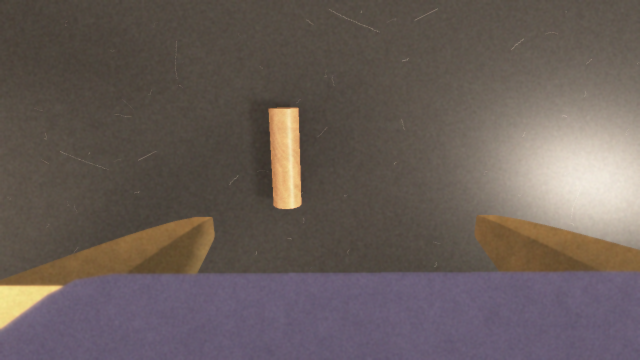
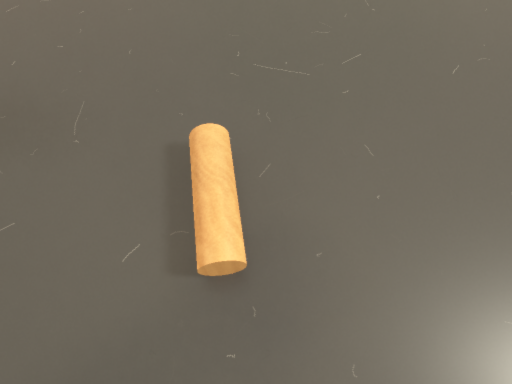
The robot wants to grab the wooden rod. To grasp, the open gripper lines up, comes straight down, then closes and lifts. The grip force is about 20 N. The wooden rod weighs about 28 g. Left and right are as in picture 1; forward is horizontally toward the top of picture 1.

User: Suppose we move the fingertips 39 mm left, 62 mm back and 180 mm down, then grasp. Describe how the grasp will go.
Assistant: The fingers miss it, and close on air.

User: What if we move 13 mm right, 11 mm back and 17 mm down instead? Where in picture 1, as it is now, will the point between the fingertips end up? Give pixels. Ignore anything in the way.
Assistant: (369, 235)

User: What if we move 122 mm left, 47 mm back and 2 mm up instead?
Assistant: (62, 326)
